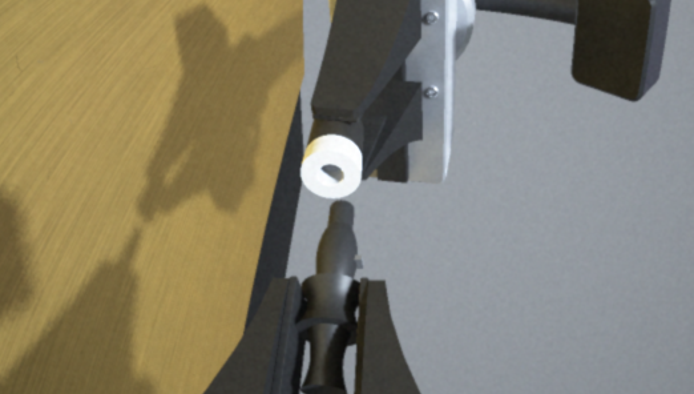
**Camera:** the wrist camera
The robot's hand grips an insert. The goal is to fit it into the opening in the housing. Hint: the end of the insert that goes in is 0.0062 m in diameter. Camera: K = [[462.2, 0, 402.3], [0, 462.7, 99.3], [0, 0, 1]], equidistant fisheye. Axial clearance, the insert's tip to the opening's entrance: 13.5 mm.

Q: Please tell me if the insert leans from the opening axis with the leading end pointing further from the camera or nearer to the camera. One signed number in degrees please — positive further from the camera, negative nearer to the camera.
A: -6

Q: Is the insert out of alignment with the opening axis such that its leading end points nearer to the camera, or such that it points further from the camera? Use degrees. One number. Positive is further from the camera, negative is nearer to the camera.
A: -6

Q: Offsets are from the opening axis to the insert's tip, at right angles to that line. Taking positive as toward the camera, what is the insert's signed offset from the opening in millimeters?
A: +1.0 mm

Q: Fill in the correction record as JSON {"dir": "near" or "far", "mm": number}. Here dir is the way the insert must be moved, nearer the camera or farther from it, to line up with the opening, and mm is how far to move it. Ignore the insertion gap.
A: {"dir": "far", "mm": 1.0}
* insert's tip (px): [342, 207]
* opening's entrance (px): [330, 175]
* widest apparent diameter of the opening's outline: 26 px
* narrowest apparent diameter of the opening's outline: 20 px
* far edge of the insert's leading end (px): [341, 215]
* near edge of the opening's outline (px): [331, 165]
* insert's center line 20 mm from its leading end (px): [335, 274]
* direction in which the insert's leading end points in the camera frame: [-0.01, -0.57, 0.82]
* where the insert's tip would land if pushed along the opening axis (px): [345, 174]
